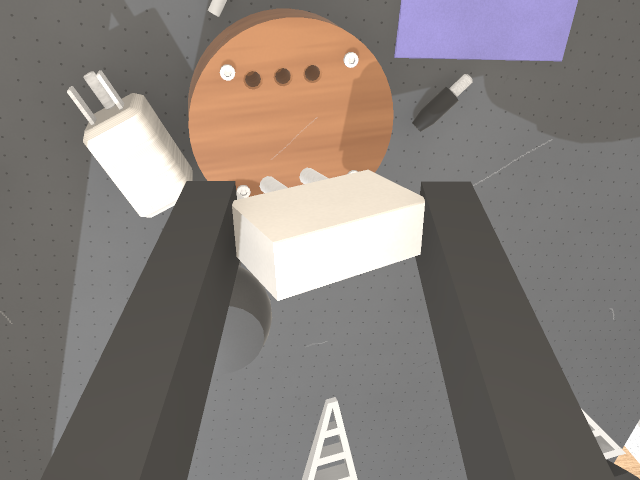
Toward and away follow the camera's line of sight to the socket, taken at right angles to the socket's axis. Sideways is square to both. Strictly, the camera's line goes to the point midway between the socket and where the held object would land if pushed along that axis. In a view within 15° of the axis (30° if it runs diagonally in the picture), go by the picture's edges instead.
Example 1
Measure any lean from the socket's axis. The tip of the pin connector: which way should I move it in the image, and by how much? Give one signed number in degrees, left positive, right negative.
-17.2°
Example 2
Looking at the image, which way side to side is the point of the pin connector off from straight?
Left
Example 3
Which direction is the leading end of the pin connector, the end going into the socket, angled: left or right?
left
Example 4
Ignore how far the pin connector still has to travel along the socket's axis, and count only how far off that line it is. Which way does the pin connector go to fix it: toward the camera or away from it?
Toward the camera, 0.7 mm.
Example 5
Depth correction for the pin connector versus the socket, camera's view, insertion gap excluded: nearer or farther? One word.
nearer
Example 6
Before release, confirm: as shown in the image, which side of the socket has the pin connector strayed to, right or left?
Left
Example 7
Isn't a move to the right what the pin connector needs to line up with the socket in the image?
Yes
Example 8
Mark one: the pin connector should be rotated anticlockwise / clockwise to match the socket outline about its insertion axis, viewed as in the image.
anticlockwise
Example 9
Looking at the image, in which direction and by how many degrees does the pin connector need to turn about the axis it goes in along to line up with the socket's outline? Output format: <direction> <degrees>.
counterclockwise 2.4
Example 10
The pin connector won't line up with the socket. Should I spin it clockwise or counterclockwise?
Spin it 2.4° counterclockwise.
